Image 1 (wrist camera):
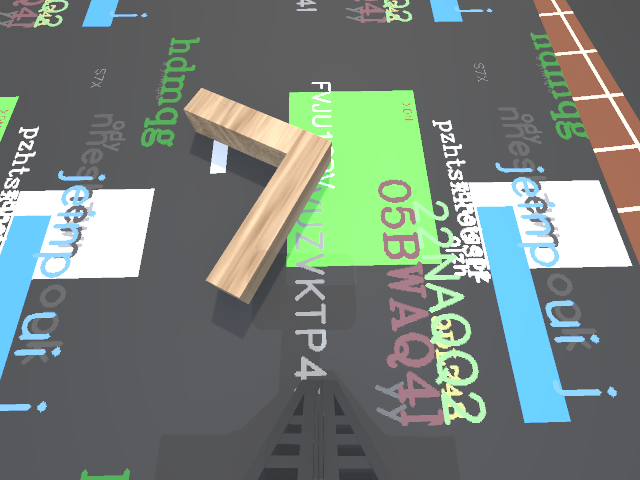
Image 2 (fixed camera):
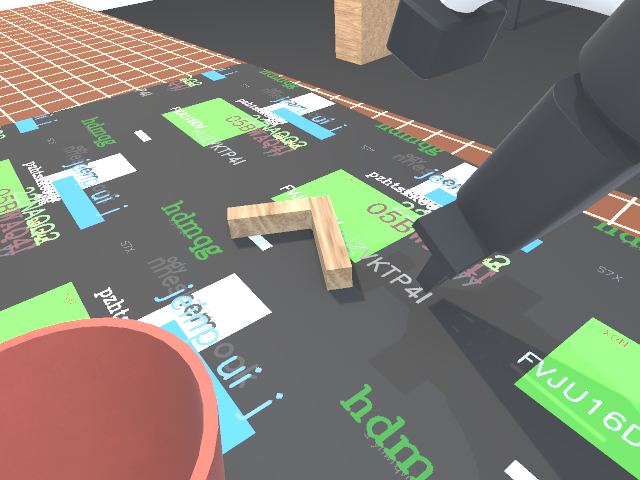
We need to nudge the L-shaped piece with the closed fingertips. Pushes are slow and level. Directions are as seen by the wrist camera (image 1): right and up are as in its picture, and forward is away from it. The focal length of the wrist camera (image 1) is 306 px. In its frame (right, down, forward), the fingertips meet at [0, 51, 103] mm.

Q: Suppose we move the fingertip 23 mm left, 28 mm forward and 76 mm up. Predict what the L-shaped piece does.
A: It slides, and turns clockwise by about 15° (seen from above).

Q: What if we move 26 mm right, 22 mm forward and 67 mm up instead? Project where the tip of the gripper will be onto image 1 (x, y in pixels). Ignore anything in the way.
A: [383, 202]
